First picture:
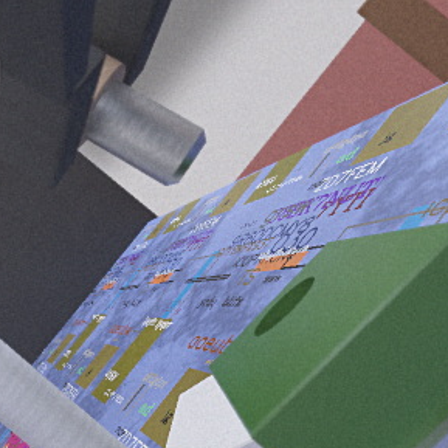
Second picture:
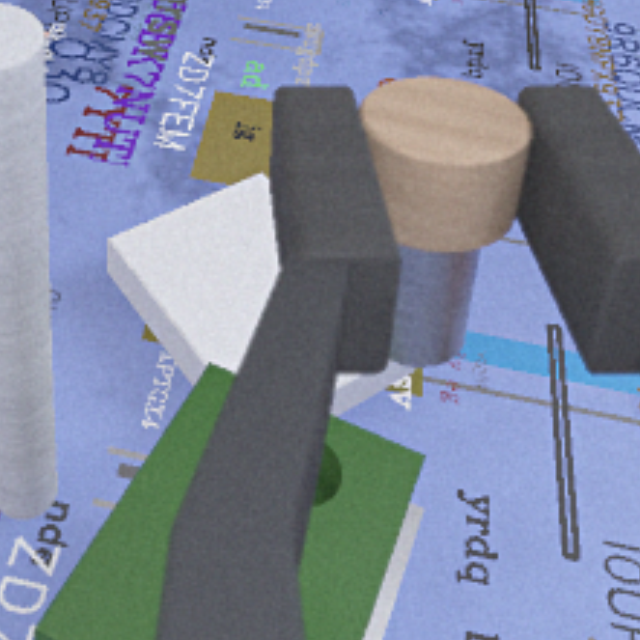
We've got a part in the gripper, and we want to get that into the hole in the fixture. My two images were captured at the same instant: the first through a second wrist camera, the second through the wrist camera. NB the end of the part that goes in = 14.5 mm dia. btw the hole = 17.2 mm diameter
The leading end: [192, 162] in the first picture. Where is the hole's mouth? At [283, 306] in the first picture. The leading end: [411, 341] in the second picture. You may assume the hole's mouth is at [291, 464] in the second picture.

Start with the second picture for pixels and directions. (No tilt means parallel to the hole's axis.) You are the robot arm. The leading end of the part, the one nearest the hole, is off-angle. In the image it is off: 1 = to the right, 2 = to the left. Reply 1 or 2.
1
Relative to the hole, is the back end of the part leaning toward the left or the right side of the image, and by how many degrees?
Toward the left side, 7 degrees
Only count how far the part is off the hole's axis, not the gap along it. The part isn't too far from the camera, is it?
No, it isn't.
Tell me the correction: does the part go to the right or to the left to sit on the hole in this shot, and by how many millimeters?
To the left, 12 millimeters
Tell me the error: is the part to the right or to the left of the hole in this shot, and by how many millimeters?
To the right, 12 millimeters
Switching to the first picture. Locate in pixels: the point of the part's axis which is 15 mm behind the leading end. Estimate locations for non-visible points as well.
[133, 128]
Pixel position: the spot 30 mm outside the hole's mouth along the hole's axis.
[171, 218]
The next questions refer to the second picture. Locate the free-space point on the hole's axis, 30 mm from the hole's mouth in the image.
[328, 328]
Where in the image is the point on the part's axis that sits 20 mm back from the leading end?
[427, 229]
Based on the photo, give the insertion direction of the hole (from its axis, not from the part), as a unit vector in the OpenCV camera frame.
[-0.14, 0.85, 0.50]
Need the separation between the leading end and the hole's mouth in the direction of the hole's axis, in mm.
35
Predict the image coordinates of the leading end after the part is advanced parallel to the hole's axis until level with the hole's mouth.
[357, 501]
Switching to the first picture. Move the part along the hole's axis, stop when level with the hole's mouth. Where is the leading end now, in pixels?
[326, 264]
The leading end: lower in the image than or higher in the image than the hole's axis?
higher
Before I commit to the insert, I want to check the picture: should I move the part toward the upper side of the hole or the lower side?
Move it toward the lower side in the picture.
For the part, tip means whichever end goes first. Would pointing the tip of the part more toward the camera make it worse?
No
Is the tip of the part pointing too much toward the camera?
No
